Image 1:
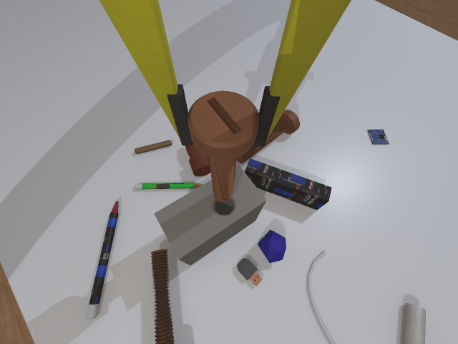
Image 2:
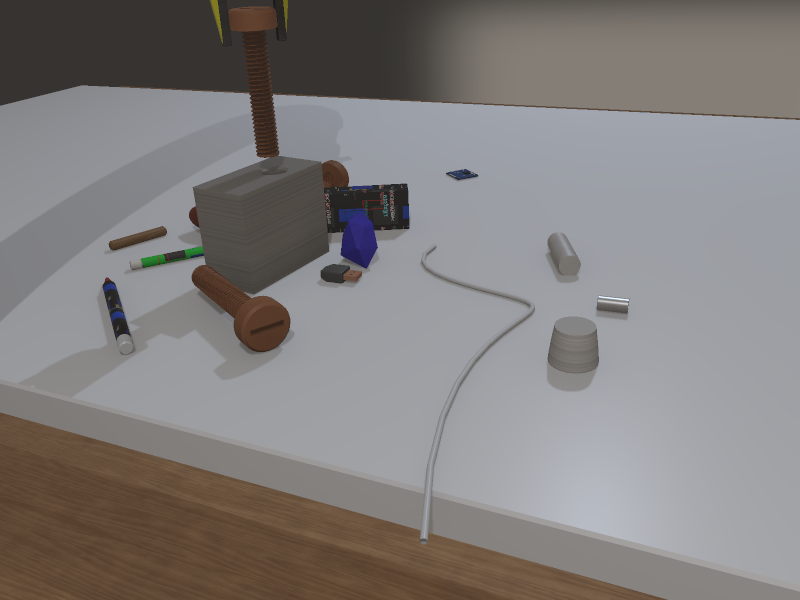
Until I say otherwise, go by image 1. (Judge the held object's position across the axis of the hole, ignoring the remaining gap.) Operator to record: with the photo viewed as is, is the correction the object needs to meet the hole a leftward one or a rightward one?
Rightward

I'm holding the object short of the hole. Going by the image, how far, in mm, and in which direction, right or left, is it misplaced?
1.4 mm, left

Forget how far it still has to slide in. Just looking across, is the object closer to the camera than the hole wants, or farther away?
farther away

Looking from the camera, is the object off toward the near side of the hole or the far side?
Far side

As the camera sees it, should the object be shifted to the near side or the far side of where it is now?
the near side
